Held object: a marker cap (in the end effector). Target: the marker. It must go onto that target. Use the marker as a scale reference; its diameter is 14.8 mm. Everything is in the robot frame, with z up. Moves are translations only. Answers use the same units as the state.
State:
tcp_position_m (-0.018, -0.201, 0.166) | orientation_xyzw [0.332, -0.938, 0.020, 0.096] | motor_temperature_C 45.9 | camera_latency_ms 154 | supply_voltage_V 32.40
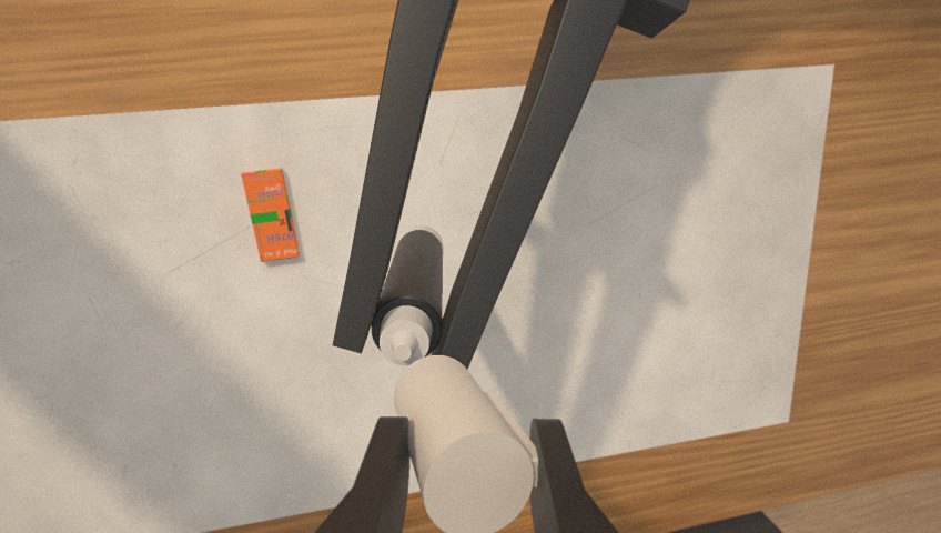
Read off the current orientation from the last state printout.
[0.332, -0.938, 0.020, 0.096]
